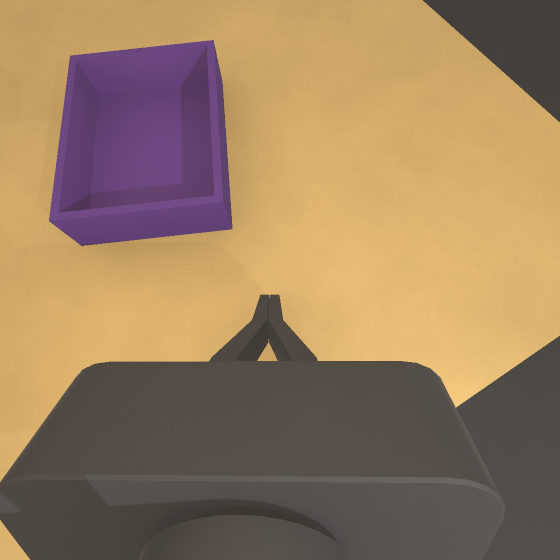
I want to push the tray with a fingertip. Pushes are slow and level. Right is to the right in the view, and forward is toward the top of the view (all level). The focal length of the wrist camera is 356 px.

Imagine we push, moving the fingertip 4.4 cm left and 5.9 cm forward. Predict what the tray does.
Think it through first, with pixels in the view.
The push goes from (270, 306) to (188, 199).
In the view, it goes mostly up.
The center of mass is at (152, 145).
The push's line passes through the center of mass.
Pushing up, through the center of mass, slides it with almost no turn.
Answer: It slides along with almost no turn.
